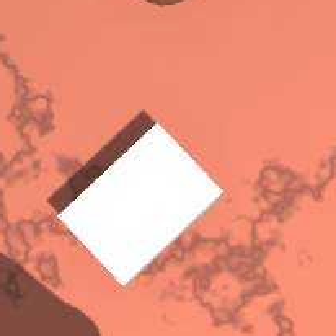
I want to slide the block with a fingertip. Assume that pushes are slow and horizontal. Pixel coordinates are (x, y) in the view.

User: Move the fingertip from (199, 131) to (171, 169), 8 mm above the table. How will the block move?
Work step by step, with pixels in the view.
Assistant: In the view, it goes mostly down.
The center of mass is at (141, 206).
The push's line passes through the center of mass.
Pushing down, through the center of mass, slides it with almost no turn.
Answer: It slides along with almost no turn.
